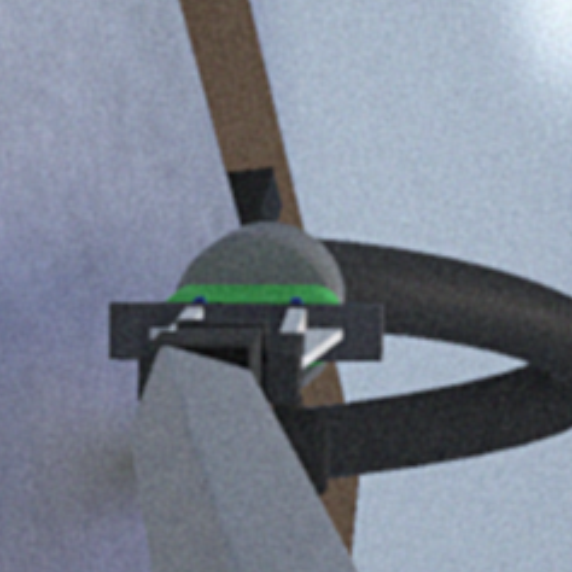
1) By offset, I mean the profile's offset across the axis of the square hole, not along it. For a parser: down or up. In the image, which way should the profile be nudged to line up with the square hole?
down
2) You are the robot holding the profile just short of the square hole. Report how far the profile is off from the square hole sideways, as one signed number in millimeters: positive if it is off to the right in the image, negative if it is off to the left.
+6 mm
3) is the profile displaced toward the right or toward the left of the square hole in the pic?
toward the right
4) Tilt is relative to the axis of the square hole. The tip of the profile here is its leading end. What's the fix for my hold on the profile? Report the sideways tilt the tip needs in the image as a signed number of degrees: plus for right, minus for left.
15°
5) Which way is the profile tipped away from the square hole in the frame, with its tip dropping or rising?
rising
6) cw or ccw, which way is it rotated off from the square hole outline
cw
